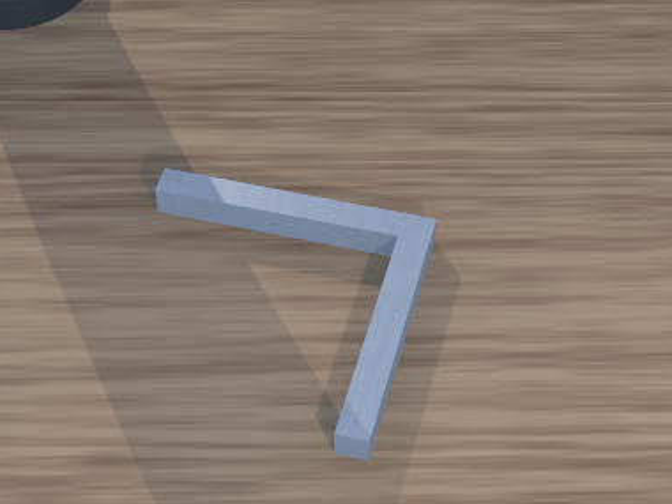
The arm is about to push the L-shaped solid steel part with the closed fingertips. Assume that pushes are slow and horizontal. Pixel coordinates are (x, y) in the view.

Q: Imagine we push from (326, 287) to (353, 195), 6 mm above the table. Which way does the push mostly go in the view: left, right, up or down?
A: up

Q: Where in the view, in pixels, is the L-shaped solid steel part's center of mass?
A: (335, 273)

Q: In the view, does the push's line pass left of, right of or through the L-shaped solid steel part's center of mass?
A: Through it

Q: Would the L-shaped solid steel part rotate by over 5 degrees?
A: No.
